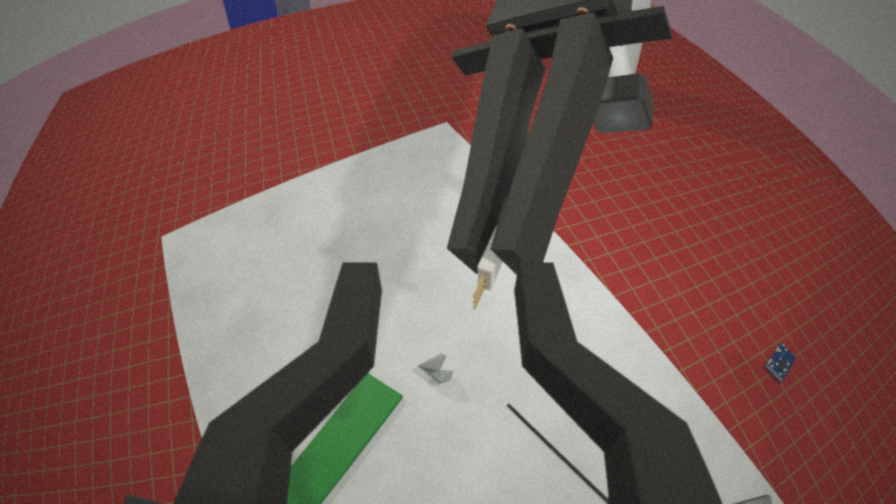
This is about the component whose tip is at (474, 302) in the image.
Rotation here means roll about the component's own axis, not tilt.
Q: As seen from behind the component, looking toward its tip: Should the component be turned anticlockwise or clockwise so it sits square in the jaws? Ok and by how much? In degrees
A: Clockwise, 27°
